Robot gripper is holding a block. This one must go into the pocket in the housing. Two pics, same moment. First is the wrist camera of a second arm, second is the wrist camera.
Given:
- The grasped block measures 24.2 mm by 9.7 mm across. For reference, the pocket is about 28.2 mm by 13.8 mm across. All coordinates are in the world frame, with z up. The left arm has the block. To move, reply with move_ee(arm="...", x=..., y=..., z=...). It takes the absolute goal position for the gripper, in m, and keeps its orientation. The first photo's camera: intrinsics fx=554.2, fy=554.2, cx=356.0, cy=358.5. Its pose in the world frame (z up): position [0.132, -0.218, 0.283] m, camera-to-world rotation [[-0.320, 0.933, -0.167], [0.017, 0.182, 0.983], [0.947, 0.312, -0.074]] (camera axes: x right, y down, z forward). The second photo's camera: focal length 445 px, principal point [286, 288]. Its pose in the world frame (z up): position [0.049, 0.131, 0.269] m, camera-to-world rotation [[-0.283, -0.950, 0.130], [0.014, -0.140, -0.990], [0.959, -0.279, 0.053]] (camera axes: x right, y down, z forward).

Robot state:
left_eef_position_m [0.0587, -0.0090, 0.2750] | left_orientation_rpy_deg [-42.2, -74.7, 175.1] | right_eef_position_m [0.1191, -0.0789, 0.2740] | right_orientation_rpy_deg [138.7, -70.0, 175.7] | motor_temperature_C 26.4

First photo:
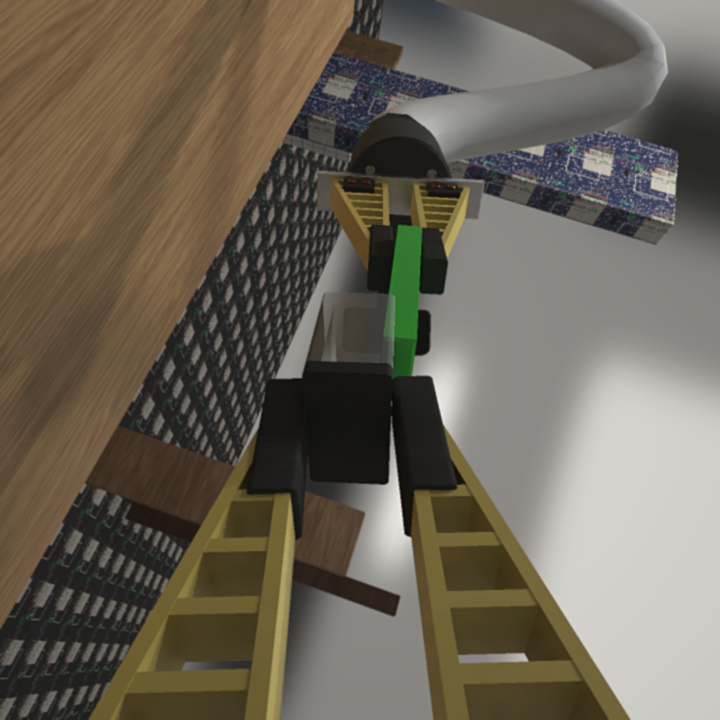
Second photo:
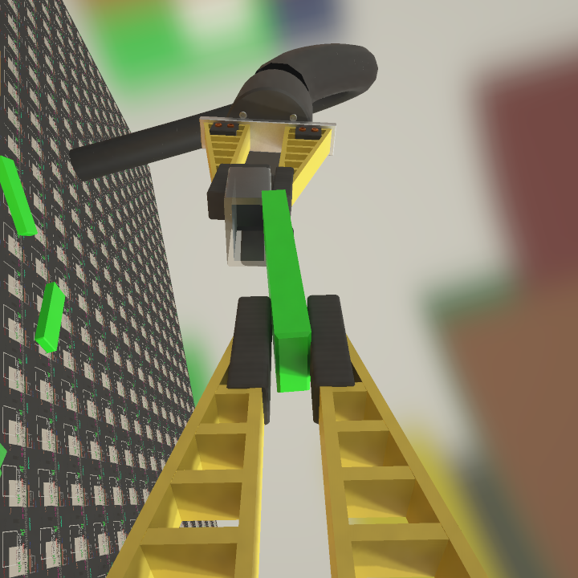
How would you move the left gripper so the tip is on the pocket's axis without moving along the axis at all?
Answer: move_ee(arm="left", x=0.0552, y=-0.0154, z=0.2621)
